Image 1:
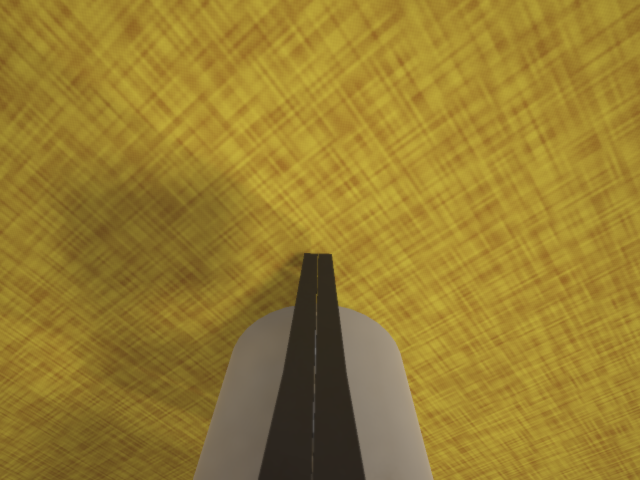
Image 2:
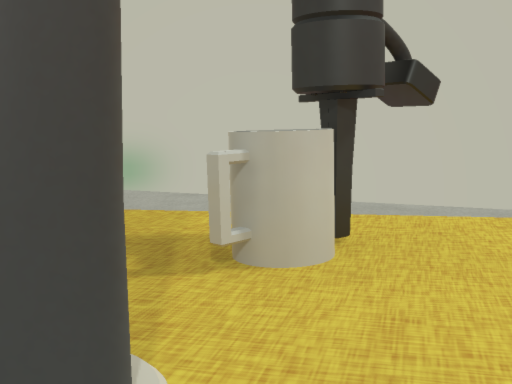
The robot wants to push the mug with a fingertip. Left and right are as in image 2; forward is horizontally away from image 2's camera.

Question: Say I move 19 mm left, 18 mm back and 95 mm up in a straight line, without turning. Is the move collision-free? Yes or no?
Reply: No
